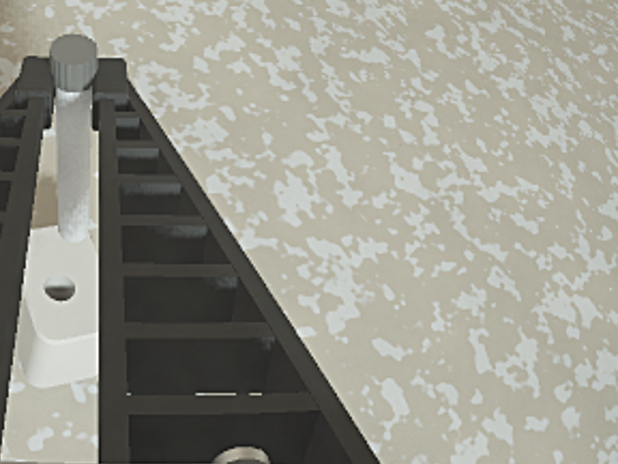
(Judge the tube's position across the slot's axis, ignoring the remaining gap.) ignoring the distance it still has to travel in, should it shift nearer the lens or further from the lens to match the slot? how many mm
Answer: nearer the lens, 3.7 mm
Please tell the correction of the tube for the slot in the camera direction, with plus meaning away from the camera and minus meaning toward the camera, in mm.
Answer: -3.7 mm
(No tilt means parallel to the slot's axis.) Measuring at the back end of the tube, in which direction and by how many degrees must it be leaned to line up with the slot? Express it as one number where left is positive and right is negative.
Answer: -9°
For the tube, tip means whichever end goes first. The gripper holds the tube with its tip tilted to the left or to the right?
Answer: The tip is tilted to the right.
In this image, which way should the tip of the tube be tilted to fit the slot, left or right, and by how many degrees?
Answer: Left, 9 degrees
